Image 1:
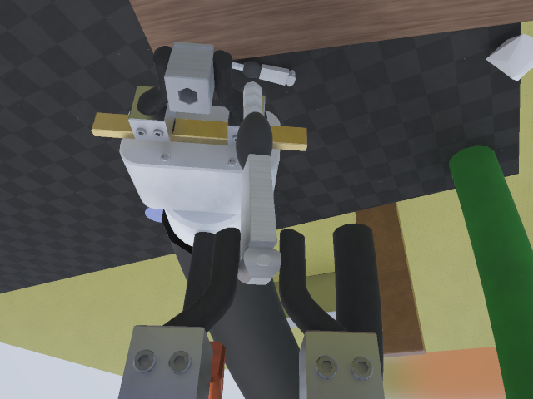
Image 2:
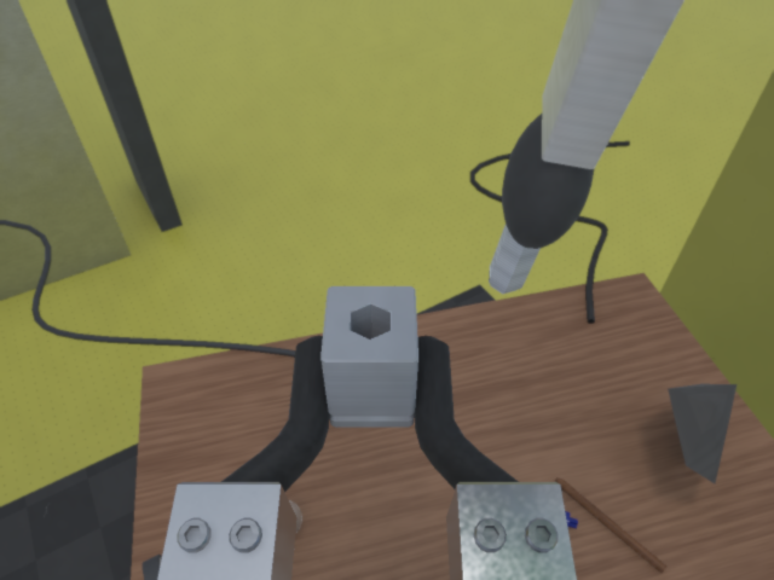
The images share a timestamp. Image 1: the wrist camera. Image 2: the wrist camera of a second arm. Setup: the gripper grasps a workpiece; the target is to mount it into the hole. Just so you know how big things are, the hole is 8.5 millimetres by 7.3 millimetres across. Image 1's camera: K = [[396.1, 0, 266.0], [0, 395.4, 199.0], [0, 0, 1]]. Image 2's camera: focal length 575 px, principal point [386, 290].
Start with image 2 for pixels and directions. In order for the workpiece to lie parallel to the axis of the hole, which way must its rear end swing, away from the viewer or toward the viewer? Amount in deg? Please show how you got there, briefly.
Leading end at [503, 282]
50 mm back along its center line: [606, 35]
If it were straight, that would be at [561, 9]
The difference has a component of 19.8 px toward the viewer
At about 3.41 px/mm, that's 19.8 / 3.41 = 5.8 mm
Its rear end leans asin(5.8 / 50) = 7° that way, so its leading end points away from the viewer
Answer: Away, 7°
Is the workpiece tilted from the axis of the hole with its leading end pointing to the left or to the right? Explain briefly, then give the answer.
Leading end at [503, 282]
50 mm back along its center line: [606, 35]
If it were straight, that would be at [561, 9]
The difference has a component of 40.9 px to the right
At about 8.31 px/mm, that's 40.9 / 8.31 = 4.9 mm
Its rear end leans asin(4.9 / 50) = 6° that way, so its leading end points to the left
Answer: Left
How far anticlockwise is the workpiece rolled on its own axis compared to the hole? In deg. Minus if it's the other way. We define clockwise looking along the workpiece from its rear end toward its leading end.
-9
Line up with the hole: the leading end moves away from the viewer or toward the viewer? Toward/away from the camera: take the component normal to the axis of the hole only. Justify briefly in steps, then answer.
Image 2: leading end at [503, 282], hole at [370, 320]
Image 1: leading end at [252, 86], hole at [188, 96]
Let g be the gap along the axis, d the offset away from image 2's camera, and s the offset to the right in image 2
s ≈ 23.8 mm
In image 2 it looks 6.3 mm out along the axis: 0.64 g + 0.75 d - 0.14 s = 6.3
In image 1 it looks -9.7 mm out along the axis: 0.67 g - 0.74 d - 0.08 s = -9.7
Solving: g = 1.3 mm, d = 11.7 mm
Answer: Toward
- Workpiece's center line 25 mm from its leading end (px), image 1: [253, 140]
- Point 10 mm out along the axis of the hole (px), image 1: [184, 113]
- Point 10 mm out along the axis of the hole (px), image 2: [369, 282]
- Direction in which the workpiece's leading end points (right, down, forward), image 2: [-0.08, 0.58, 0.81]
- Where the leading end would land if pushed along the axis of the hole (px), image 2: [502, 287]
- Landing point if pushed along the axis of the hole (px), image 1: [252, 84]
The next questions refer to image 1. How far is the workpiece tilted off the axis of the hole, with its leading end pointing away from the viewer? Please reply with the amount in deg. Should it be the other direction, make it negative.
-7
